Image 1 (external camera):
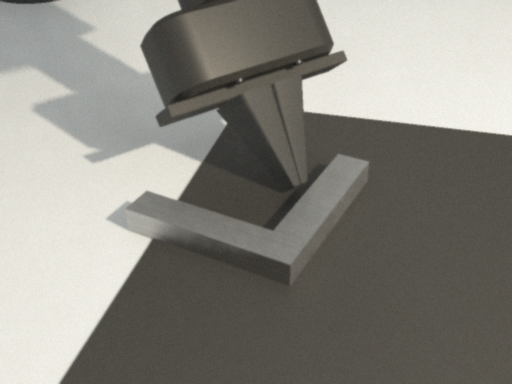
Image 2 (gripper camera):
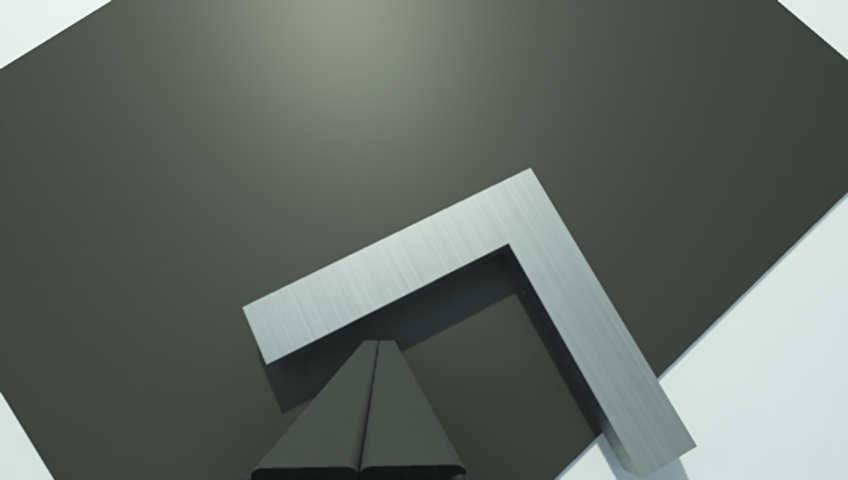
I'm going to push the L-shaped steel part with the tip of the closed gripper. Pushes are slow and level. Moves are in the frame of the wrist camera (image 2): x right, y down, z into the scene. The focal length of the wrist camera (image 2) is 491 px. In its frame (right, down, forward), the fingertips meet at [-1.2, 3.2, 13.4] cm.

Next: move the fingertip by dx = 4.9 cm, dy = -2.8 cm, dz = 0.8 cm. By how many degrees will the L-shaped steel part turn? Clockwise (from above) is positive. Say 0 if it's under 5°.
0

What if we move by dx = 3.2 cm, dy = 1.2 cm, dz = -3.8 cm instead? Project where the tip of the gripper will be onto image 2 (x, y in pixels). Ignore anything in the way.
[524, 463]

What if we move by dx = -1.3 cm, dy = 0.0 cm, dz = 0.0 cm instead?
[332, 355]
